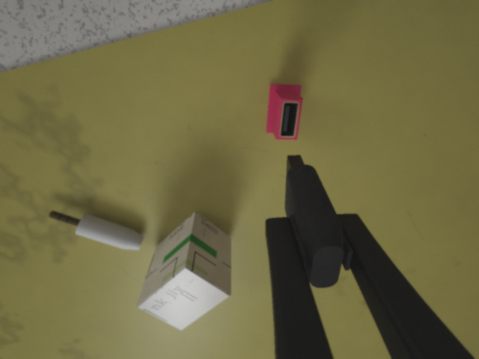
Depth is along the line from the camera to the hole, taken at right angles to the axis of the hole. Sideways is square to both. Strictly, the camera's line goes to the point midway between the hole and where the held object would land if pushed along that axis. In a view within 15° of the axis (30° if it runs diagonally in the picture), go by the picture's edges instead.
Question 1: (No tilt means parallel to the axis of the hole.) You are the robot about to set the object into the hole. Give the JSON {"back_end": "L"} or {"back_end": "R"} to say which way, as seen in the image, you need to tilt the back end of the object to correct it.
{"back_end": "R"}
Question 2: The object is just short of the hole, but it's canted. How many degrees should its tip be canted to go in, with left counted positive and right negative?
+2°
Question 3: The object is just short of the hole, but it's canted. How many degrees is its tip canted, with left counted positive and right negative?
-2°
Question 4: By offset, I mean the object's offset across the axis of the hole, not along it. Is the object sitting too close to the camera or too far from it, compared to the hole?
Too far
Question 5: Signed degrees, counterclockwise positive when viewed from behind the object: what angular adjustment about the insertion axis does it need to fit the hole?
-5
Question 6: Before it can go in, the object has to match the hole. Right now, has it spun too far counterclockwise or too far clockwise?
counterclockwise
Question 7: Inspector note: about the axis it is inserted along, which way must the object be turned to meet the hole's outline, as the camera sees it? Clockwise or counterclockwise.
clockwise
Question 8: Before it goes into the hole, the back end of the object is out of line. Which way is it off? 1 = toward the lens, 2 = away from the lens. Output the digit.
2
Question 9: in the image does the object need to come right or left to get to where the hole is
right
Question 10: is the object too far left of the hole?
yes
